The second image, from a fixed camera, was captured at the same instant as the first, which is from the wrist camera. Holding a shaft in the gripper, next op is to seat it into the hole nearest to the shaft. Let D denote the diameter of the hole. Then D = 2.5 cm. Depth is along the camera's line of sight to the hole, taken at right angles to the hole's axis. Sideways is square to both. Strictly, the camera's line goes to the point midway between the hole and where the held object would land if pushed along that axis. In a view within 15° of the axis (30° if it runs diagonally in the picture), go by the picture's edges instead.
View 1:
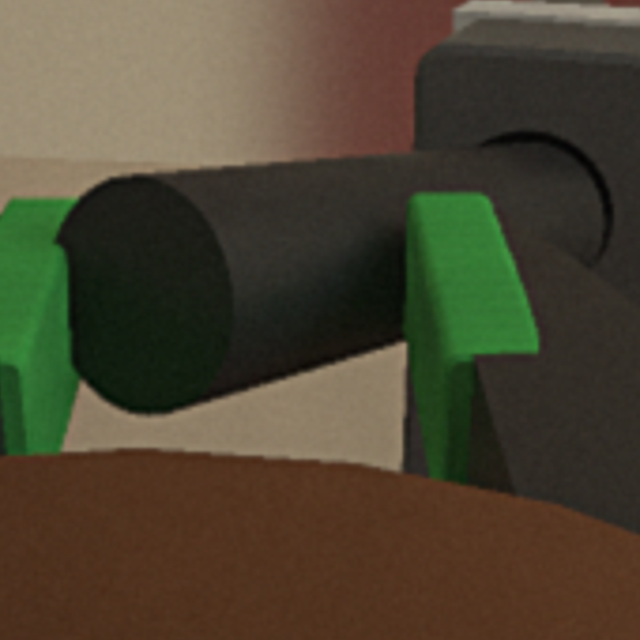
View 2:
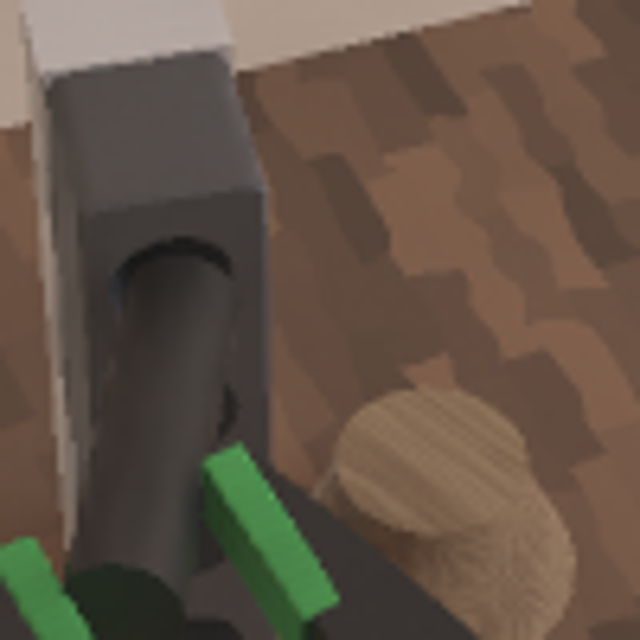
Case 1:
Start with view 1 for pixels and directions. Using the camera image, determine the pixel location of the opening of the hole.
(528, 214)
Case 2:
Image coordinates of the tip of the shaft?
(531, 220)
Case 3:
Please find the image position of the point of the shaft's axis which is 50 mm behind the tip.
(344, 256)
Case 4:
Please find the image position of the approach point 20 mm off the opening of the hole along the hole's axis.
(509, 250)
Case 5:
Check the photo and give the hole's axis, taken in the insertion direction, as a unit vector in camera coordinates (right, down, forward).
[0.28, -0.24, 0.93]
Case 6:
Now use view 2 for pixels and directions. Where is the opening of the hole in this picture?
(172, 284)
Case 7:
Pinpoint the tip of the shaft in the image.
(182, 299)
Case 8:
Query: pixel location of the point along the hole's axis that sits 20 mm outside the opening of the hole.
(192, 357)
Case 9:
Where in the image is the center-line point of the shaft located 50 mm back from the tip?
(148, 473)
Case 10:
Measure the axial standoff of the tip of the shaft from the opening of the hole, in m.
0.0049 m
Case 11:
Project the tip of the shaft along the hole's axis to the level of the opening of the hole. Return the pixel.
(177, 282)
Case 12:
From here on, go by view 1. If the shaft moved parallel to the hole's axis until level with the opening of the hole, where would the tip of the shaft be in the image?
(535, 212)
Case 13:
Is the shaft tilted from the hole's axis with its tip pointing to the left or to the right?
right
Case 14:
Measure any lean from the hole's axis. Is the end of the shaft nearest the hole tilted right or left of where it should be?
right
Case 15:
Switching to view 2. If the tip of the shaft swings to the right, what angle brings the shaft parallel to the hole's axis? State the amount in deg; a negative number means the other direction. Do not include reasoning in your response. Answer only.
-17
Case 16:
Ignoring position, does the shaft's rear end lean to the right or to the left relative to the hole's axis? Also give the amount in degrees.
left, 17°
